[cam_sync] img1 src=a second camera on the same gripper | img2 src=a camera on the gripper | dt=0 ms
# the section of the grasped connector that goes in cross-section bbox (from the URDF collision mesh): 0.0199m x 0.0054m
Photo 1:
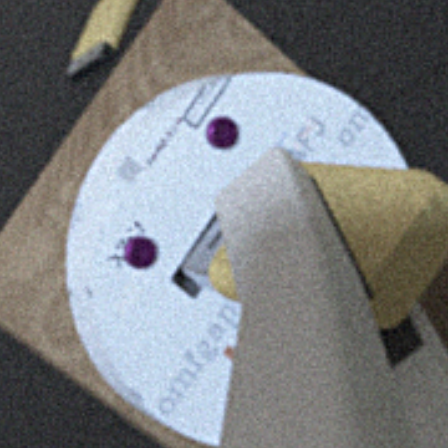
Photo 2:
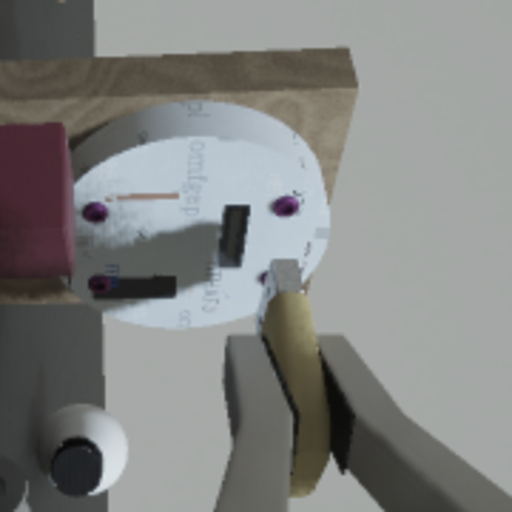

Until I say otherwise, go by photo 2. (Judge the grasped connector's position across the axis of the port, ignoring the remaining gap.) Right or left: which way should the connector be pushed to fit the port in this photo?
It should be pushed to the left.
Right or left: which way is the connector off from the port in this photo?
It's off to the right.
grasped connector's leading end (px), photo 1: (232, 224)
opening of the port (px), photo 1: (217, 237)
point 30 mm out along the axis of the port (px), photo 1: (326, 259)
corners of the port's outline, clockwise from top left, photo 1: (240, 175), (265, 196), (194, 300), (169, 280)
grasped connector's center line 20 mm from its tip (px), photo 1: (309, 238)
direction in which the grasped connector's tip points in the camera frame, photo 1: [-0.34, -0.10, 0.94]
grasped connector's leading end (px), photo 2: (275, 290)
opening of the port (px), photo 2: (232, 238)
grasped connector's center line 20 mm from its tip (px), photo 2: (287, 372)
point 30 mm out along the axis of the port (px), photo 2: (246, 352)
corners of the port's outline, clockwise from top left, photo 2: (223, 204), (251, 203), (241, 268), (216, 269)
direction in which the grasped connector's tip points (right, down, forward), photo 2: [0.01, -0.83, 0.56]
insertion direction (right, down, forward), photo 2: [0.01, -0.83, 0.56]
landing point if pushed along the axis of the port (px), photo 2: (267, 234)
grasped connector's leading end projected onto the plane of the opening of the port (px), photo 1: (182, 215)
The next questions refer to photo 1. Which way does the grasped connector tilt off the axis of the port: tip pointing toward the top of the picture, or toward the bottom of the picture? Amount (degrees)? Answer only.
0.0°
